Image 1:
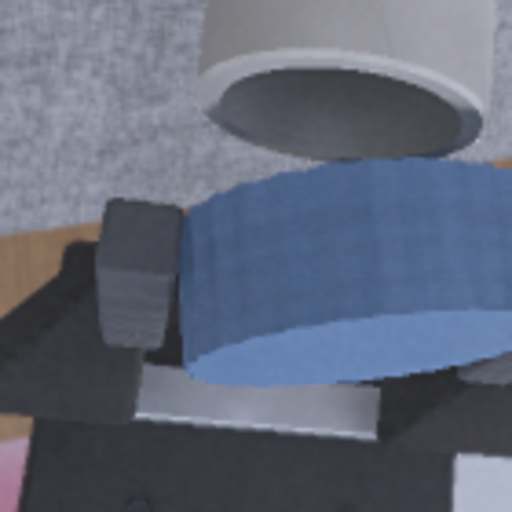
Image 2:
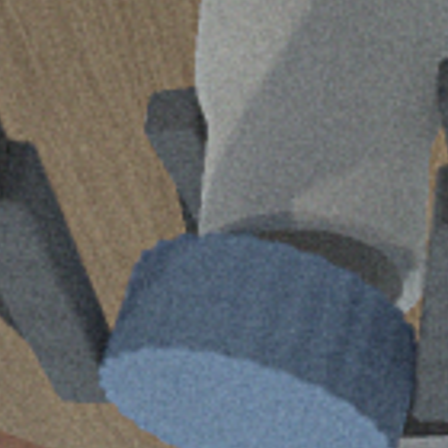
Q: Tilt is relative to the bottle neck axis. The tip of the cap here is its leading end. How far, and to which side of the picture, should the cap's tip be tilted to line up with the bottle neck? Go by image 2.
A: 11° to the left

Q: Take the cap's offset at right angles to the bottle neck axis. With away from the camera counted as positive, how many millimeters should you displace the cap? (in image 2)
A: 5 mm

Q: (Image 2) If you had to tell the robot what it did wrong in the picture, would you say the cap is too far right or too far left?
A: I'd say it's too far left.

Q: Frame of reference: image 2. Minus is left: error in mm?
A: -4 mm
